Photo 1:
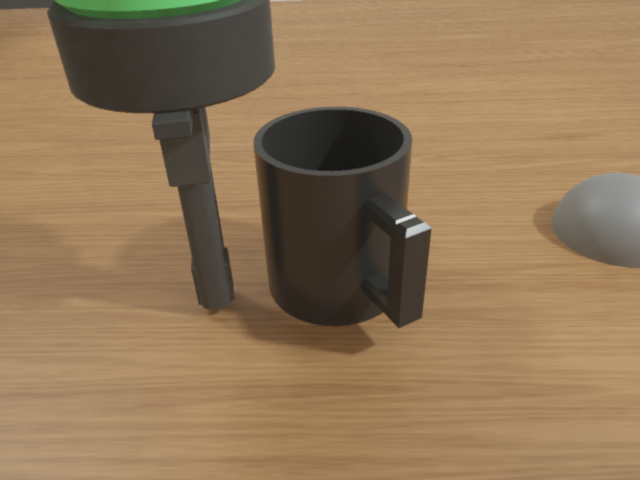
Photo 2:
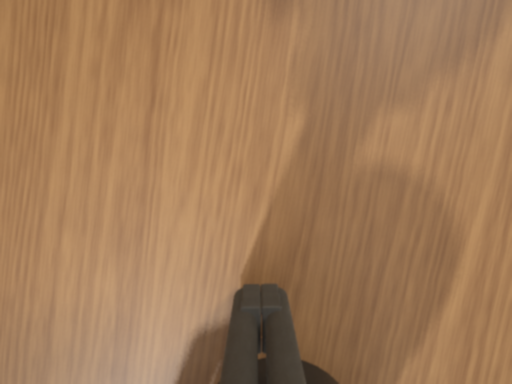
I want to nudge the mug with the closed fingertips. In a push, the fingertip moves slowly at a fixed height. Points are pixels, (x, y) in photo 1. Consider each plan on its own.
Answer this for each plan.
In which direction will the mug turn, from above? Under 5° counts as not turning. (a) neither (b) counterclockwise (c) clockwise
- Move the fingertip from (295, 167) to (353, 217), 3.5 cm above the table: c
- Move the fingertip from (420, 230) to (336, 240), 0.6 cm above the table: b
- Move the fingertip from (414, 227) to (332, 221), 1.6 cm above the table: b
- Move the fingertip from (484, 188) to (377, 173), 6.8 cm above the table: a
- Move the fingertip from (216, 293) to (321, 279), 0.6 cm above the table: a
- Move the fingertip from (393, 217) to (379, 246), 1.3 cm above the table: c
